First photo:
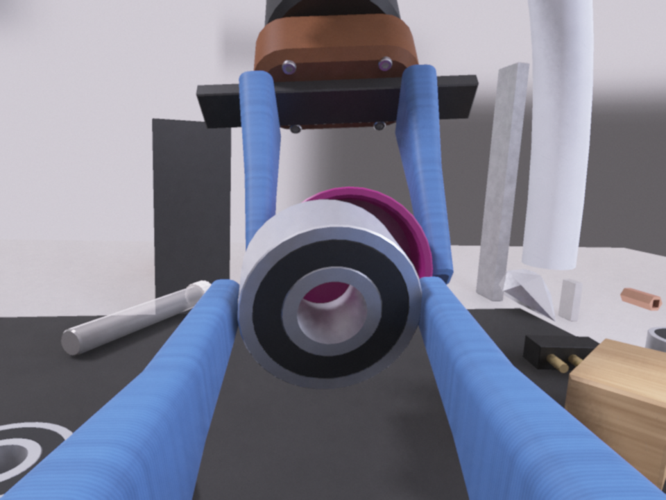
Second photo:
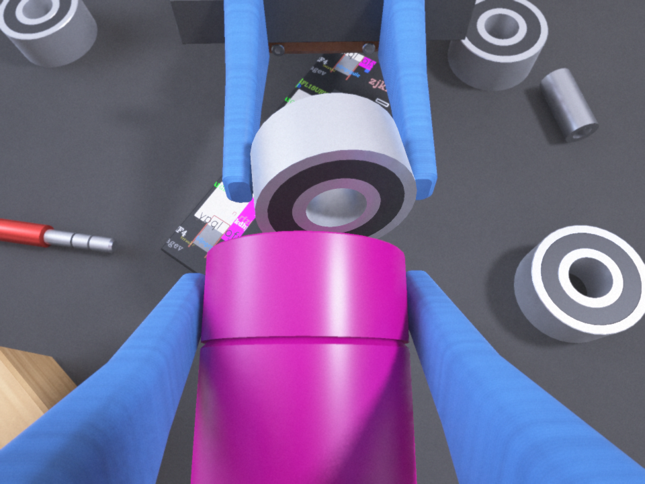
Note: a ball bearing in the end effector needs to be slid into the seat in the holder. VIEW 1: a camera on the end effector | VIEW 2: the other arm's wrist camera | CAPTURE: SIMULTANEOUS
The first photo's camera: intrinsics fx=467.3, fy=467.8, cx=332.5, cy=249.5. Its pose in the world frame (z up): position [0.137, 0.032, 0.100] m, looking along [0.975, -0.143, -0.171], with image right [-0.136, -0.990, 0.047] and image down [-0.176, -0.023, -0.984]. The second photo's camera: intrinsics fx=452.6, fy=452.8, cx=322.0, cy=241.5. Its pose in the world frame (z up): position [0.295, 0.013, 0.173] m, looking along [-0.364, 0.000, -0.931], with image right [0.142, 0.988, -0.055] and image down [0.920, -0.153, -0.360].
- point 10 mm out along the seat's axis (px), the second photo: (306, 218)
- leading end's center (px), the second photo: (336, 208)
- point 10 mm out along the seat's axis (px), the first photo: (351, 275)
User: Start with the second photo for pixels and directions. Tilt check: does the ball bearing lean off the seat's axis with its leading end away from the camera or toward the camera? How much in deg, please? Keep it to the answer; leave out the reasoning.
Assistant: 17° toward
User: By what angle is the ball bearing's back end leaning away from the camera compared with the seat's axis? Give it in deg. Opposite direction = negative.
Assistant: 17
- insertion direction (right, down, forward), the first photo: [0.01, -0.08, 1.00]
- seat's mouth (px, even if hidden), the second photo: (306, 259)
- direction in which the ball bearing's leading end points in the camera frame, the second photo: [0.14, 0.83, -0.54]
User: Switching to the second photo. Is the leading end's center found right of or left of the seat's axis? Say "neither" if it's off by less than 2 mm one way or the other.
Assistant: right
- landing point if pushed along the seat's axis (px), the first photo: (323, 270)
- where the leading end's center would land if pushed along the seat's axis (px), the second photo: (337, 259)
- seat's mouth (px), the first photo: (349, 270)
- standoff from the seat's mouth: 13 mm
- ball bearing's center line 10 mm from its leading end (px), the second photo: (330, 177)
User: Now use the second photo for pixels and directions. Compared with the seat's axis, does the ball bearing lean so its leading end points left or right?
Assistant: right
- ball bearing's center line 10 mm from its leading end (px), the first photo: (327, 295)
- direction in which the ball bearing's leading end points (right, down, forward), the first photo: [-0.14, -0.37, 0.92]
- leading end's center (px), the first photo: (322, 276)
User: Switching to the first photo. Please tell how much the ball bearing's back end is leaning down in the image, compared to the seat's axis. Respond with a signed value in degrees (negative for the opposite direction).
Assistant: 17
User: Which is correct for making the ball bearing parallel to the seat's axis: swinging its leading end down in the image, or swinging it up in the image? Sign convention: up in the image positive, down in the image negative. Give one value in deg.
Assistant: -17
